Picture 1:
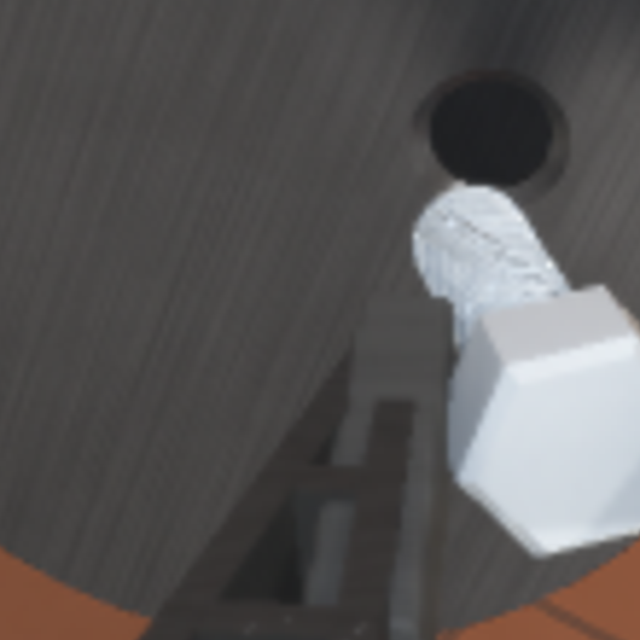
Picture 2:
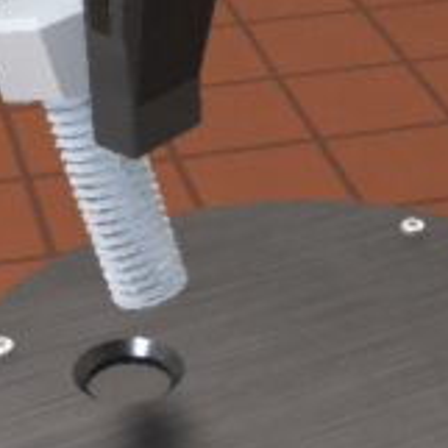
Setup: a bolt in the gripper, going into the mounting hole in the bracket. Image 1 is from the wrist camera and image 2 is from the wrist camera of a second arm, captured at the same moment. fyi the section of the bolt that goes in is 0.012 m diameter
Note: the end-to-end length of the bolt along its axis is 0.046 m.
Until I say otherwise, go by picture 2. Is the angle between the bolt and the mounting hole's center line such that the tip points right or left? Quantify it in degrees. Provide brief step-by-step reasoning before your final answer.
Tip at (151,290)
30 mm back along its center line: (86,104)
If it were straight, that would be at (141,105)
The difference has a component of 54.9 px left
At about 7.26 px/mm, that's 54.9 / 7.26 = 7.6 mm
Its back end leans asin(7.6 / 30) = 15° that way, so its tip points right
So: right, 15°

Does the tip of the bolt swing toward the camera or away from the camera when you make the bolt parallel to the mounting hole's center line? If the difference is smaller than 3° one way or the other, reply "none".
away

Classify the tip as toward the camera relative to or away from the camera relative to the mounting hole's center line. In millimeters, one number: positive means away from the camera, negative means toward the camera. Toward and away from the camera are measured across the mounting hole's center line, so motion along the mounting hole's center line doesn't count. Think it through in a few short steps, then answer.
Picture 2: tip at (151,290), mounting hole at (128,370)
Picture 1: tip at (468,237), mounting hole at (489,142)
Let g be the gap along the axis, d the offset away from picture 2's camera, and s the offset to the right in picture 2
s ≈ 4.2 mm
In picture 2 it looks 11.7 mm out along the axis: 0.81 g + 0.58 d - 0.01 s = 11.7
In picture 1 it looks -1.3 mm across the axis (right is positive): 0.76 d - 0.65 s = -1.3
Solving: g = 13.1 mm, d = 1.9 mm
So: 1.9
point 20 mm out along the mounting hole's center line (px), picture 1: (481,233)
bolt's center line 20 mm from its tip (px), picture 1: (514,321)
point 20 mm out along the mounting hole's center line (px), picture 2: (120,258)
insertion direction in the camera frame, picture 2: [0.00, 0.75, 0.66]
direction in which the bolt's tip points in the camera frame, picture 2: [0.26, 0.78, 0.57]
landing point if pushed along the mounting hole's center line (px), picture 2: (155,361)
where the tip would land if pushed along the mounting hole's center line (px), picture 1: (474,178)

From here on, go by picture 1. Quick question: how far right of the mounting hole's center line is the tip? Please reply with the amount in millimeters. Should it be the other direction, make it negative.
-1.2

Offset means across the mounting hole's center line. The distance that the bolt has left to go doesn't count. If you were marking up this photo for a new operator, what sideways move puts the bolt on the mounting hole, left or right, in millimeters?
Right, 1.2 mm

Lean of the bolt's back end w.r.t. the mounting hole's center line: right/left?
right

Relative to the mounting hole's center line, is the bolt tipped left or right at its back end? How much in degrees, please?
right, 14°
